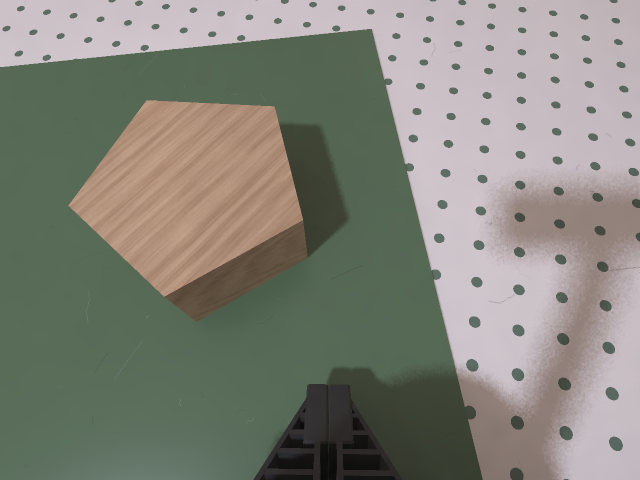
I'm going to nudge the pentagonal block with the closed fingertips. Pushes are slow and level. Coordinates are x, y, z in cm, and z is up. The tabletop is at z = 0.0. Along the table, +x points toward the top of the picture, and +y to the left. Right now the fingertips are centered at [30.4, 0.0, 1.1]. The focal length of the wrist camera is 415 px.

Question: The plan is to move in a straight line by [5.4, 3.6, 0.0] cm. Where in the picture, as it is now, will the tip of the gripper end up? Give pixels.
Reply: [237, 256]

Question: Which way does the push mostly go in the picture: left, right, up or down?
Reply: up

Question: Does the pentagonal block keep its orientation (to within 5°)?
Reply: Yes

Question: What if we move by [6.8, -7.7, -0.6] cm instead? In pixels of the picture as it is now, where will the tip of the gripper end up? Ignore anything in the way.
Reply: [510, 230]
